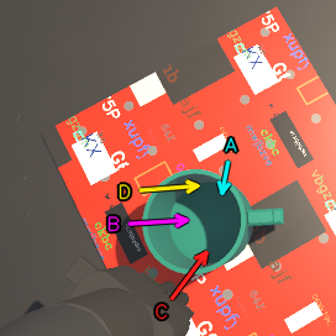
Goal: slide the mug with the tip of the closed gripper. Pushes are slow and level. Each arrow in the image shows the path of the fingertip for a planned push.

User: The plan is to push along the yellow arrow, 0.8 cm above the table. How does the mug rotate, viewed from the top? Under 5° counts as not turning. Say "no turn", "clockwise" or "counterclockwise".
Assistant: clockwise
